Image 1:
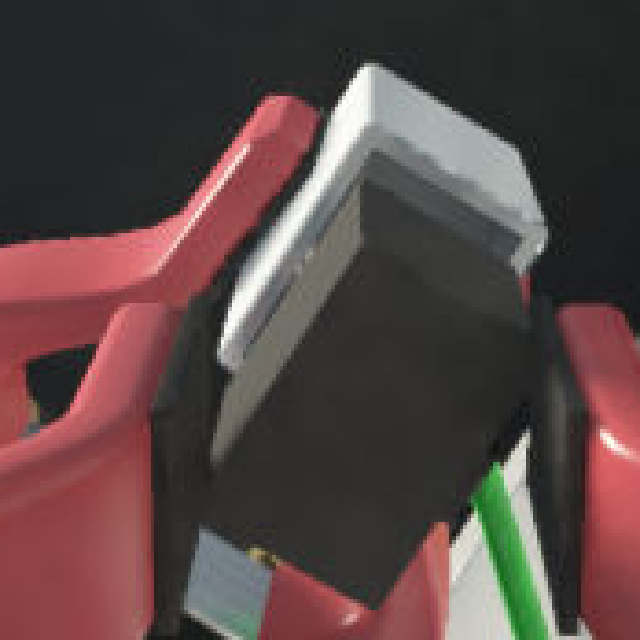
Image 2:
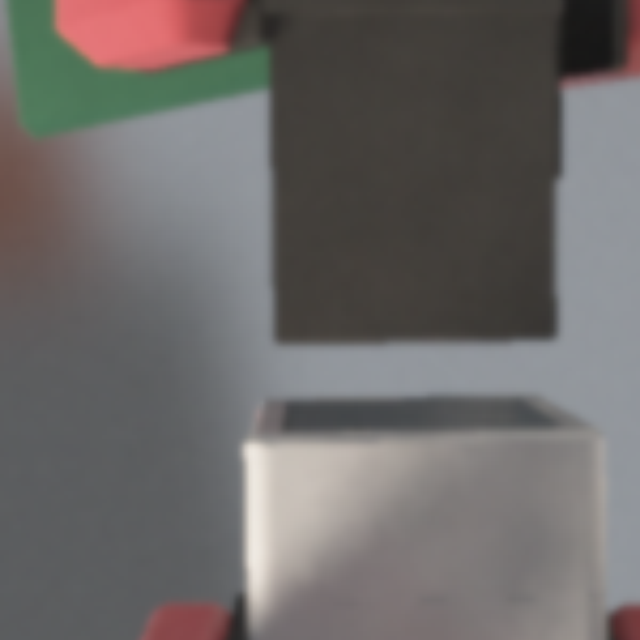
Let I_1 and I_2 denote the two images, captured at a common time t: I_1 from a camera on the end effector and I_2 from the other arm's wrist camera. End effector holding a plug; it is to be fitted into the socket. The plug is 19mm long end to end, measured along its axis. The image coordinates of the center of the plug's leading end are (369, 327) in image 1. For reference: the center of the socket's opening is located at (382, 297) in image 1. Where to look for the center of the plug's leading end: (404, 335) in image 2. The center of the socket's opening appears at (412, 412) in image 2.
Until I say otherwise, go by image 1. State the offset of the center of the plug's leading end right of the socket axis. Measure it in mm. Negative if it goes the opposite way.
-1.0
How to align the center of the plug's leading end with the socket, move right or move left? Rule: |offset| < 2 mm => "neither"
neither
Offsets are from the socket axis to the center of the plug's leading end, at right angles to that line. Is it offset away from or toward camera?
Away
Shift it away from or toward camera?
Toward
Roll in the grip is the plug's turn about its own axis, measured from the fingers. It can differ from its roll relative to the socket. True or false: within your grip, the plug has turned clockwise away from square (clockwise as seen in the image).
True
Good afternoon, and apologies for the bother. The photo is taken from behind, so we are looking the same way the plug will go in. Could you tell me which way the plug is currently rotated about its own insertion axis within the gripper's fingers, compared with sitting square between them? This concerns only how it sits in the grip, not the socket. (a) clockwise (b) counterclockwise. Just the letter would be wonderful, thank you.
a
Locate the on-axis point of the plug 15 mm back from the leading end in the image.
(369, 409)
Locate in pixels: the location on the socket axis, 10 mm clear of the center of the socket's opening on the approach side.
(383, 345)
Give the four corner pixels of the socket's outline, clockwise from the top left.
(374, 147), (525, 238), (390, 441), (241, 356)
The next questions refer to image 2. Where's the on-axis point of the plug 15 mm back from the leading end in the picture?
(400, 70)
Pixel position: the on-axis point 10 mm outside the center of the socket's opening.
(409, 239)
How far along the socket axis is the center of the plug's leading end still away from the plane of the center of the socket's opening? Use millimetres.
4.5 mm
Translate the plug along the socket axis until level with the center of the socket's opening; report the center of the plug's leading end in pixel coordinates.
(405, 414)
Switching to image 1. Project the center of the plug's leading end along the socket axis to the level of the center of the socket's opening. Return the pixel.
(370, 306)
